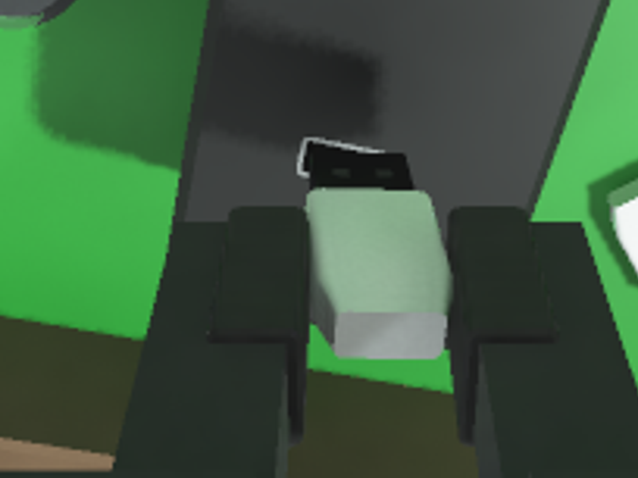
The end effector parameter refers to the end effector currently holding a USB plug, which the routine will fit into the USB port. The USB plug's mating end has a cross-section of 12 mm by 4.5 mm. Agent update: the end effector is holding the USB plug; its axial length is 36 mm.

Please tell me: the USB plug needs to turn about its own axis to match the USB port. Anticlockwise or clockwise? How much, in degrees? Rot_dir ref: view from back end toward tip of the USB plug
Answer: 8° clockwise

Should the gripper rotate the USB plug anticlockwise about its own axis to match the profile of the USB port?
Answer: No

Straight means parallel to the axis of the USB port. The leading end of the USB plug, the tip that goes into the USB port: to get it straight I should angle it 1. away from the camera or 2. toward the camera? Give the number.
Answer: 1

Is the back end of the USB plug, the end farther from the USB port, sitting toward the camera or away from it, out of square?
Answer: Away from it

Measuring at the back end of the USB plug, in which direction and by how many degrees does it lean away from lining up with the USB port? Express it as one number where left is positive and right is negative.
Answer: -5°

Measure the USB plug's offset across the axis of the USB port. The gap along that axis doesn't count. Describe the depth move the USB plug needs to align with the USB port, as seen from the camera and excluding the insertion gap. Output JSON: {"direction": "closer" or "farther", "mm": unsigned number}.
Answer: {"direction": "farther", "mm": 5.0}

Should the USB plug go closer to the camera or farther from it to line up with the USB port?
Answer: Farther

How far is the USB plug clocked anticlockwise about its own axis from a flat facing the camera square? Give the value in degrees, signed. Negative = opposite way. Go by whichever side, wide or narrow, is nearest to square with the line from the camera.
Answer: -15
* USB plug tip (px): (356, 167)
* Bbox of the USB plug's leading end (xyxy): [308, 149, 405, 183]
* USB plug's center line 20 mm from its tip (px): (373, 251)
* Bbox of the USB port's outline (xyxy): [300, 140, 396, 189]

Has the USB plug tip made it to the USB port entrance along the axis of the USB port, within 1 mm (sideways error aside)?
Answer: No
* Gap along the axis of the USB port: 10.6 mm
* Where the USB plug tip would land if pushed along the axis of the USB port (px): (356, 131)
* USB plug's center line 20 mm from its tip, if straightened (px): (357, 247)
